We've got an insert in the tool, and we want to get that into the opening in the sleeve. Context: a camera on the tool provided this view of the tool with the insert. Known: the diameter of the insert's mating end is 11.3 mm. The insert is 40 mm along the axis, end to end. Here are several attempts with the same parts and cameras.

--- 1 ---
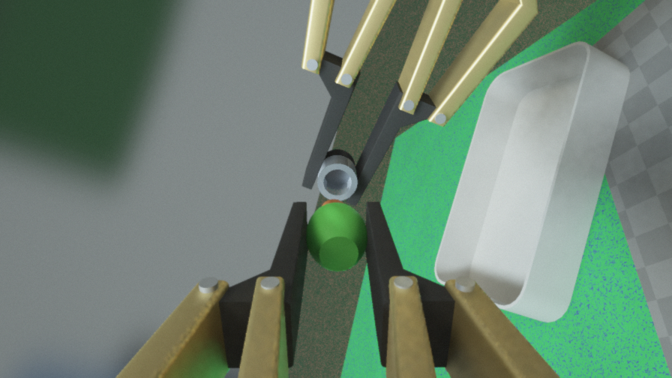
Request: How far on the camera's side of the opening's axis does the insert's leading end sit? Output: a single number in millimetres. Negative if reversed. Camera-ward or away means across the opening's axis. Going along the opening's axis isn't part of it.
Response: -7.1
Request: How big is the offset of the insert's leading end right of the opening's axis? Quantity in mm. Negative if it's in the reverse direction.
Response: -1.8
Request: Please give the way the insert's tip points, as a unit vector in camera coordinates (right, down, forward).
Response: [-0.05, -0.34, 0.94]

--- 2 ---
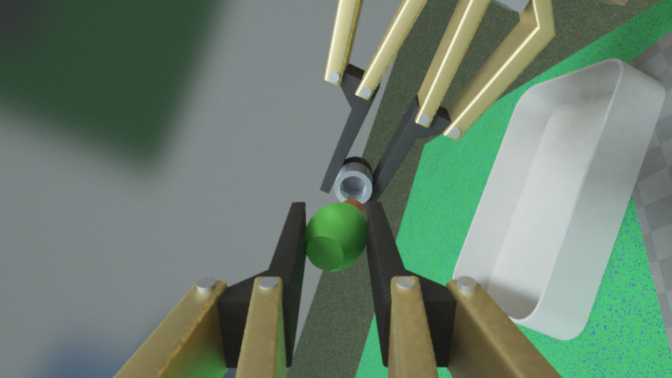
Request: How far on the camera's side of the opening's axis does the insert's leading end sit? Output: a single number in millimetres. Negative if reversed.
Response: -0.5
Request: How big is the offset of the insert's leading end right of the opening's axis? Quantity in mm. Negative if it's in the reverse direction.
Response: 1.7
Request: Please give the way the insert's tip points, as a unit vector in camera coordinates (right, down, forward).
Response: [0.30, -0.34, 0.89]

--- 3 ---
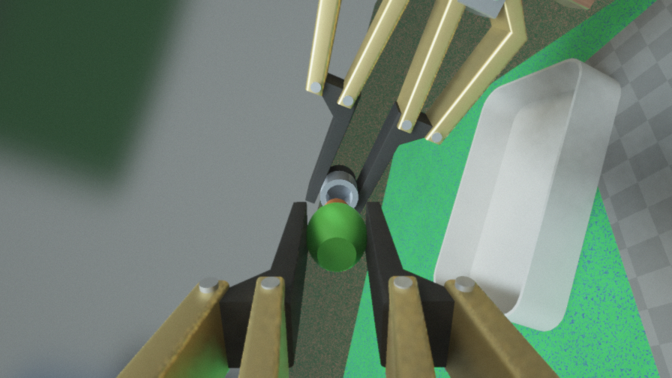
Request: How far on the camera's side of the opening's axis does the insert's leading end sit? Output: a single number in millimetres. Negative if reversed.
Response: 2.8
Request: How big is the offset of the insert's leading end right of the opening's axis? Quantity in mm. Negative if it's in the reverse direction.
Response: -1.3
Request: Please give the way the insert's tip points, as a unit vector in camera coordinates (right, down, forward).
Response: [0.00, -0.36, 0.93]

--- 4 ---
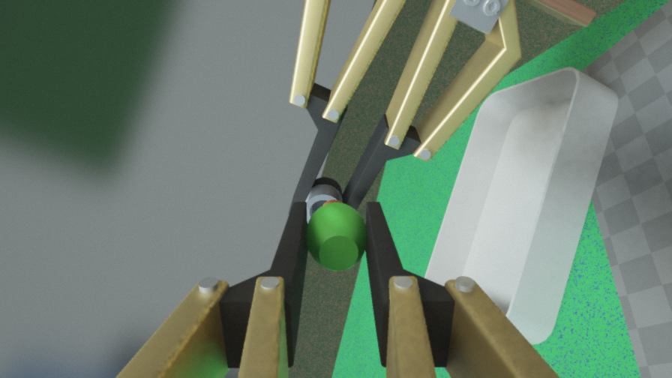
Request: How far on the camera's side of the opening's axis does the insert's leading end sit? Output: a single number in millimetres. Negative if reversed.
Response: 6.5
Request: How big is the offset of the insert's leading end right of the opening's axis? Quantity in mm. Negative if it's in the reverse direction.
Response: 4.5
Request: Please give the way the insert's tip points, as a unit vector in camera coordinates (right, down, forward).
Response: [-0.05, -0.33, 0.94]

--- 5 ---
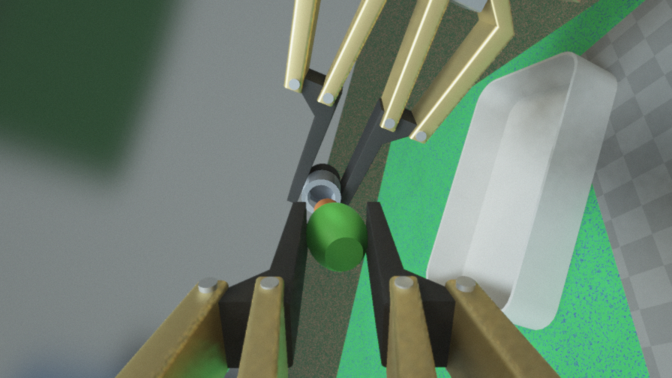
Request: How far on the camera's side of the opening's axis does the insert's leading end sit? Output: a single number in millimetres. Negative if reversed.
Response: 1.3
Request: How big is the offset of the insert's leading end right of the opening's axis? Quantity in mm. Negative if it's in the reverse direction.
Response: 2.3
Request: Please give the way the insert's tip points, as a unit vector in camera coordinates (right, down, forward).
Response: [-0.18, -0.36, 0.92]

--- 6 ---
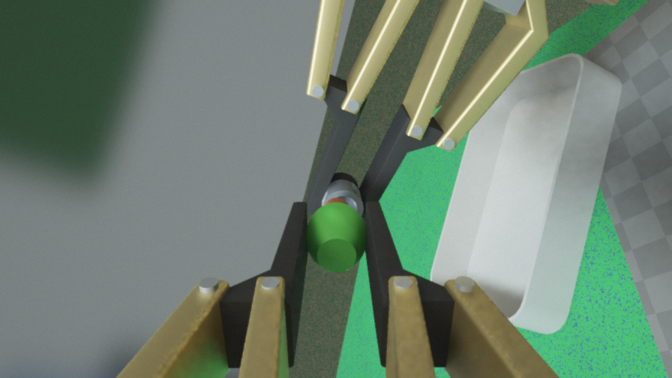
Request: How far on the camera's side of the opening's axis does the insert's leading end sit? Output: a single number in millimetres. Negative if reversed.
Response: 3.0
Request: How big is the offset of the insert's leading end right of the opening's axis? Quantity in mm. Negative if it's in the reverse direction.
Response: -2.6
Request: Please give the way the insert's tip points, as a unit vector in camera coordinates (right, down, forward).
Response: [0.00, -0.38, 0.93]

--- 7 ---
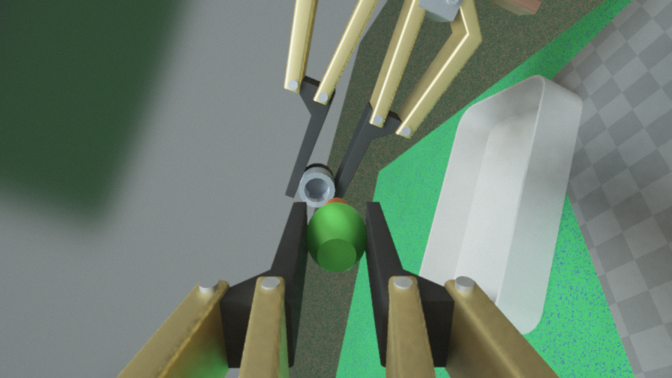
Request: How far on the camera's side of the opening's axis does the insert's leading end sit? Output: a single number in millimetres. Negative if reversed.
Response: 1.3
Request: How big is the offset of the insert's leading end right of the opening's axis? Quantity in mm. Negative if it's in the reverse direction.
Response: 9.0
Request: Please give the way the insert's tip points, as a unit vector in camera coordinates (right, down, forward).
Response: [0.00, -0.38, 0.93]

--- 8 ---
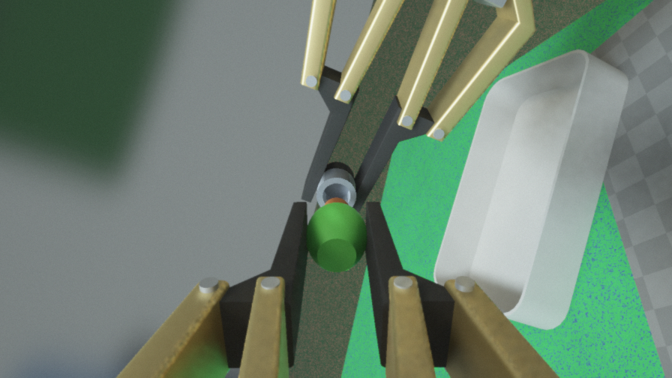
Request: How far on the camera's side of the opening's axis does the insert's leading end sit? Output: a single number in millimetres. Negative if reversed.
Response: 0.0
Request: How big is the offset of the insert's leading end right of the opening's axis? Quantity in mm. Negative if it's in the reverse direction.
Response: 0.0
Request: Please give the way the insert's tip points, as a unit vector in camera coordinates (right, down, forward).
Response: [0.00, -0.38, 0.93]
